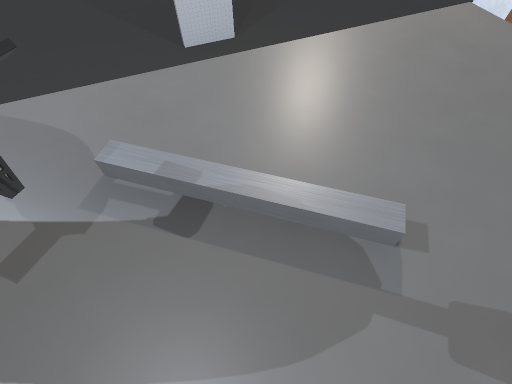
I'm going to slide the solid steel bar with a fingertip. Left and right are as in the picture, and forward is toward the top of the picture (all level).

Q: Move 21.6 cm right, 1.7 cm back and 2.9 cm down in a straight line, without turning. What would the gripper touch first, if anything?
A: Nothing
